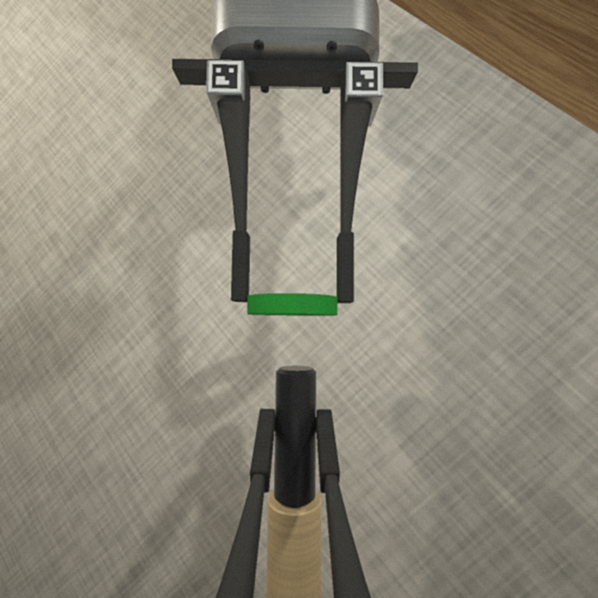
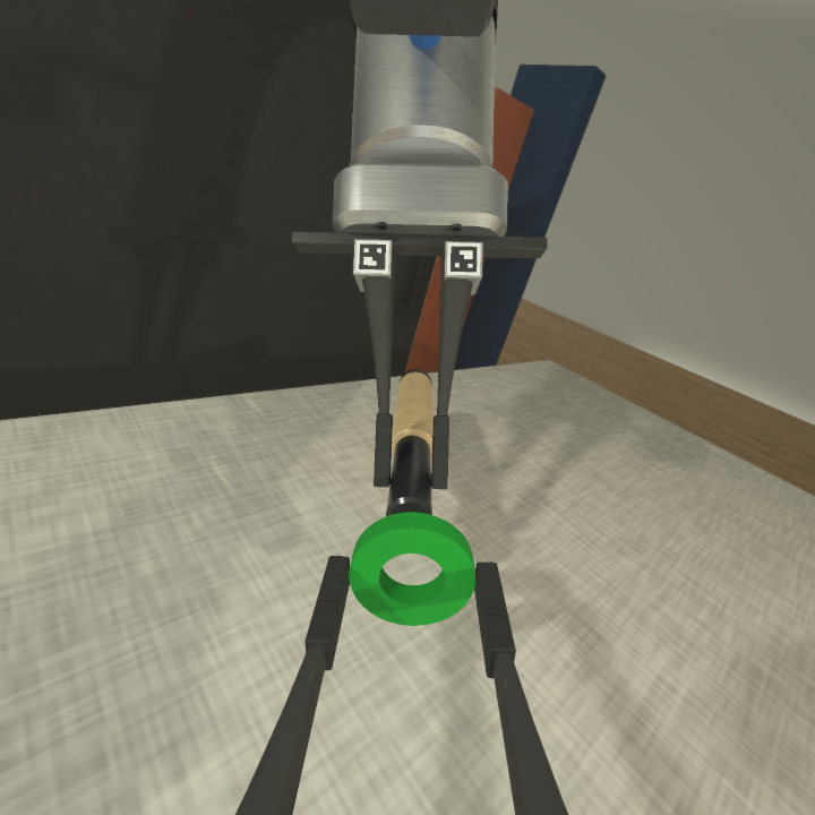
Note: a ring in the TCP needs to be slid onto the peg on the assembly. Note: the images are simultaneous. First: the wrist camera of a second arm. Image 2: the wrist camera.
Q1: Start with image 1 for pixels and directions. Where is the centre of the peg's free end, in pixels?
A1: x=296, y=367

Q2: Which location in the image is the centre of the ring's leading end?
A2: x=292, y=315

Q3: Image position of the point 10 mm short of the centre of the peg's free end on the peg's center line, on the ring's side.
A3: x=296, y=347

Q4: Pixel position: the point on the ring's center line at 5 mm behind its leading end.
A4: x=292, y=304

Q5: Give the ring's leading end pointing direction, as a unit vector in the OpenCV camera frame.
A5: [-0.01, 1.00, -0.07]

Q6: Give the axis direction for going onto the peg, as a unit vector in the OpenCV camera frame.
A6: [-0.01, 1.00, -0.07]

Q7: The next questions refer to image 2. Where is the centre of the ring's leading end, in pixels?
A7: x=412, y=561

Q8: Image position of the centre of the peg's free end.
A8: x=409, y=518

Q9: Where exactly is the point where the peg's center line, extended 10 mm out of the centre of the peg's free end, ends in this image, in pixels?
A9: x=408, y=534

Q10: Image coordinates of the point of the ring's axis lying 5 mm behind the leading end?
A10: x=412, y=571

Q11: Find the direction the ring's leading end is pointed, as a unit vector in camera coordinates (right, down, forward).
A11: [0.03, -0.39, 0.92]

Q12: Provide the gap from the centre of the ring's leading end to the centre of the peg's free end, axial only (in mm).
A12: 25

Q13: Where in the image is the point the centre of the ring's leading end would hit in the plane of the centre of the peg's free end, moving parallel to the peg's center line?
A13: x=414, y=517

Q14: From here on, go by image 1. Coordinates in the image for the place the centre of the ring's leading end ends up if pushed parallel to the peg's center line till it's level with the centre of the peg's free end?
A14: x=291, y=368

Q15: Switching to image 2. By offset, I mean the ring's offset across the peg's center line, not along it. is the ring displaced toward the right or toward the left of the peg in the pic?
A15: toward the right
